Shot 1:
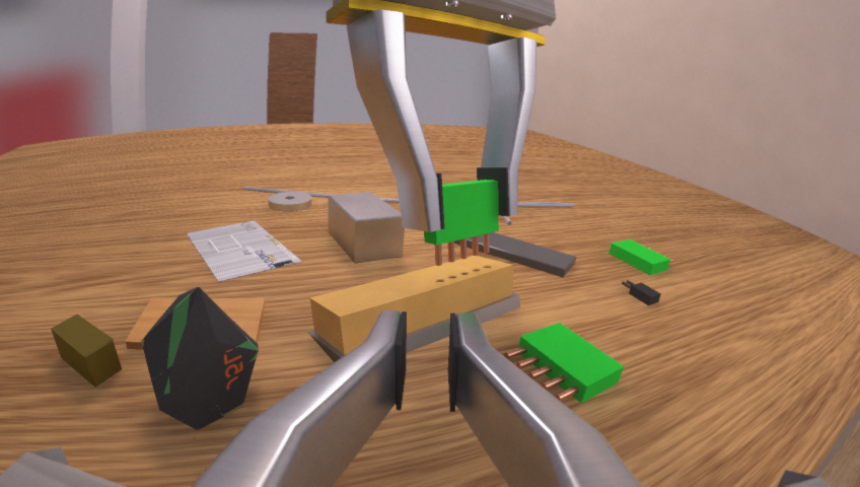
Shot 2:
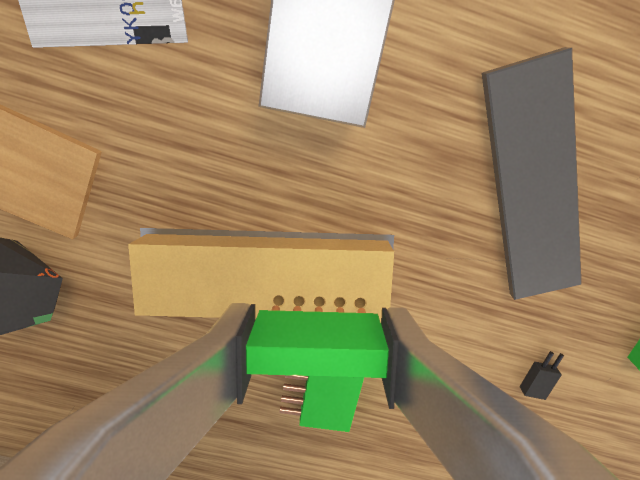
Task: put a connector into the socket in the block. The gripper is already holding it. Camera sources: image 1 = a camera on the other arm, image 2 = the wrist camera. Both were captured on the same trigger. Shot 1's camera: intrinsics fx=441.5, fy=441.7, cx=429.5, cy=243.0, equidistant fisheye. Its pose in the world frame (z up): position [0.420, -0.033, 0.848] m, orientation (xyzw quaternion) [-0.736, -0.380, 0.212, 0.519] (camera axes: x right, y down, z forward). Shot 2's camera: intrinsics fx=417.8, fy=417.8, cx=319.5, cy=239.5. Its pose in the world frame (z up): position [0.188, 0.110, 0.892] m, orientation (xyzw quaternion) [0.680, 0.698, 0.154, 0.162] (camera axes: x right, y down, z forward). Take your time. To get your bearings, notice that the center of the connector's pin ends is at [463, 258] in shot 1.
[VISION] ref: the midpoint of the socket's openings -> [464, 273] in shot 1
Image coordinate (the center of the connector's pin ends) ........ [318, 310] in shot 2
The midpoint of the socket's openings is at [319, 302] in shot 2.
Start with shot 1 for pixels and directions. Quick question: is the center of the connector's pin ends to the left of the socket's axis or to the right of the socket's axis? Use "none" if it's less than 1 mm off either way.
none
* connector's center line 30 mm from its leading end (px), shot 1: [462, 197]
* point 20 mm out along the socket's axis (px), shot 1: [463, 233]
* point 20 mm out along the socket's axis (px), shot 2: [318, 325]
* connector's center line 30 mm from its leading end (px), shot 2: [317, 351]
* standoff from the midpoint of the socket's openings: 7.7 mm
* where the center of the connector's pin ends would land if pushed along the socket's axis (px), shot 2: [319, 302]
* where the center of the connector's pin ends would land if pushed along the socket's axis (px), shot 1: [464, 273]
